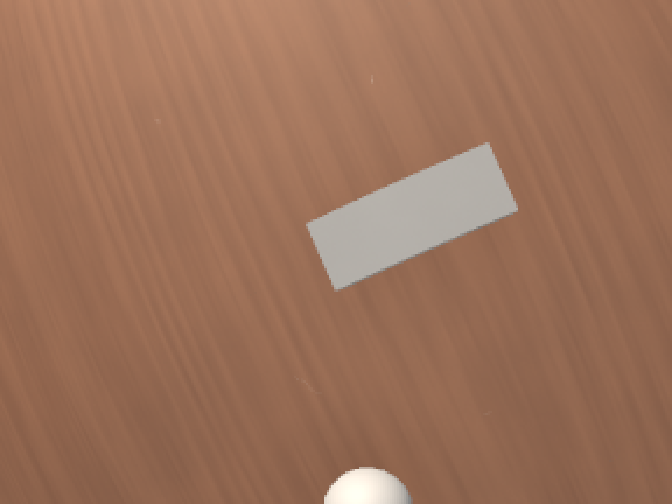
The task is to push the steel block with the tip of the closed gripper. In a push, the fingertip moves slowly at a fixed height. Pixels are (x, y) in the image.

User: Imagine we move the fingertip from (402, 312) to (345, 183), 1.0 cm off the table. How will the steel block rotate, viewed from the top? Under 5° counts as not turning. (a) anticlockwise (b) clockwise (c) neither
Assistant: b
